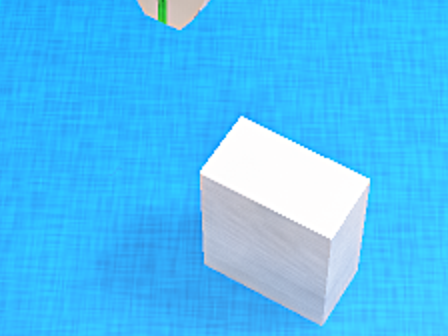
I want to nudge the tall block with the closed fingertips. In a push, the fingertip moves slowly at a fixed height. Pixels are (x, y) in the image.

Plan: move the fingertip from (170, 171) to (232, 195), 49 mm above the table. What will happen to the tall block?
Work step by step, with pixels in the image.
In the image, it goes mostly right.
The center of mass is at (282, 224). Projected to the push's height, it's at (283, 214).
The push's line passes through the center of mass.
Pushing right, through the center of mass, slides it with almost no turn.
Answer: It slides along with almost no turn.
